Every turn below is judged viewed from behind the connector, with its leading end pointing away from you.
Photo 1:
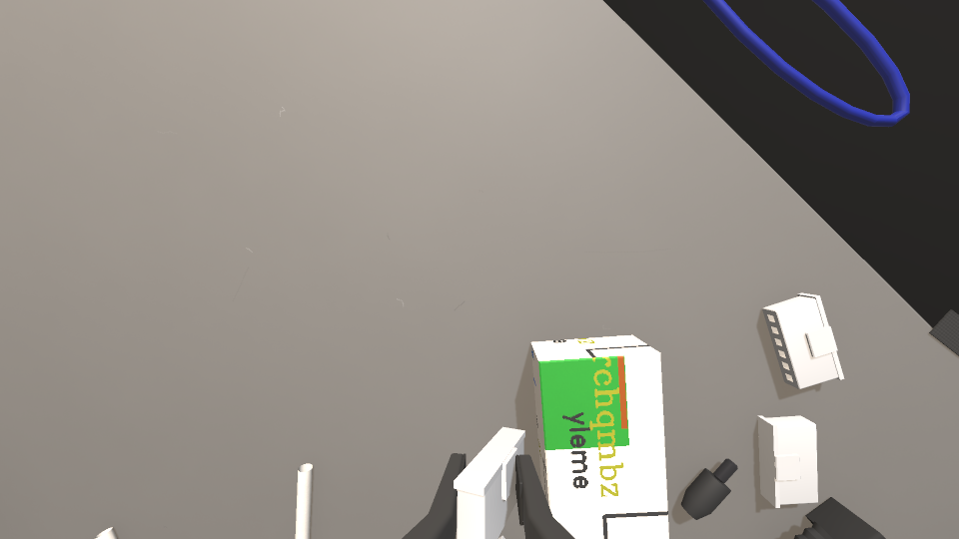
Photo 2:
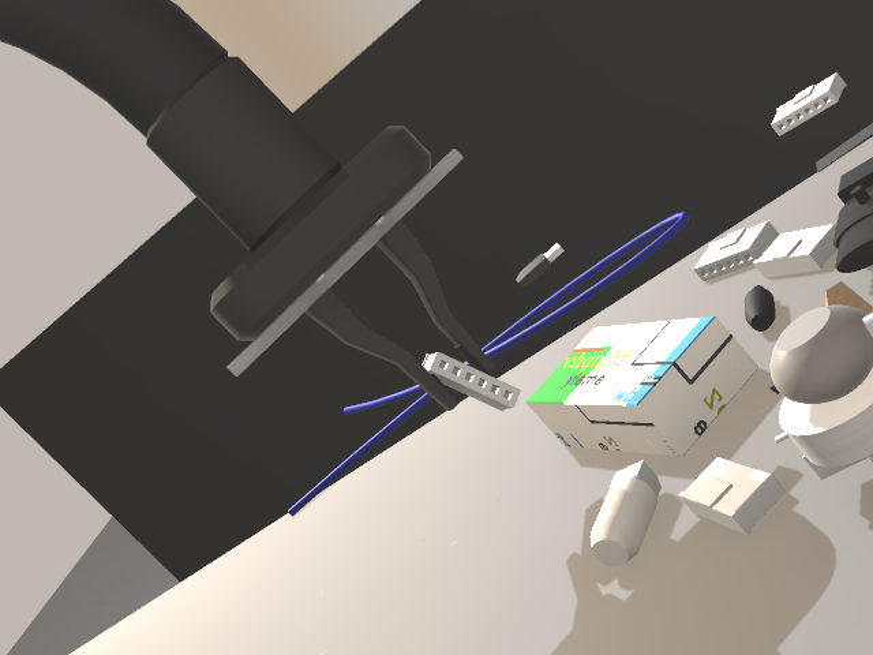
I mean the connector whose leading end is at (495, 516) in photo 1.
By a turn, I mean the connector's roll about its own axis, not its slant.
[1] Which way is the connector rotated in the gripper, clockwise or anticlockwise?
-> clockwise

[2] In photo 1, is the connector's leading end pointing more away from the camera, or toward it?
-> away

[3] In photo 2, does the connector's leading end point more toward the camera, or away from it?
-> toward
